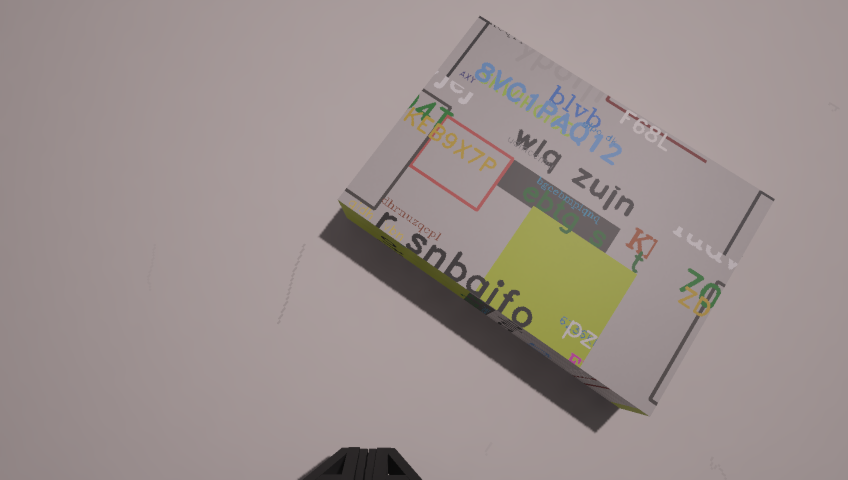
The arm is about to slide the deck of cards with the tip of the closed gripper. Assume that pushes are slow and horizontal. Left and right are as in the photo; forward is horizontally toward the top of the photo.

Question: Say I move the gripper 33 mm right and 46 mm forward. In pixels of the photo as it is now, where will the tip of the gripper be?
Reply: (505, 262)

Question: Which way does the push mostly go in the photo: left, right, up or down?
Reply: up

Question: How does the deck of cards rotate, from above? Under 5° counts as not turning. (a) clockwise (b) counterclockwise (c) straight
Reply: c

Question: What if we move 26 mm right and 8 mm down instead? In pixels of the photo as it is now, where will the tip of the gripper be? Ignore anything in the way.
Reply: (476, 450)

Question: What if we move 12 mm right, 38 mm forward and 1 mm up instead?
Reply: (418, 294)

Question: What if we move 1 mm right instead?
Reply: (372, 457)
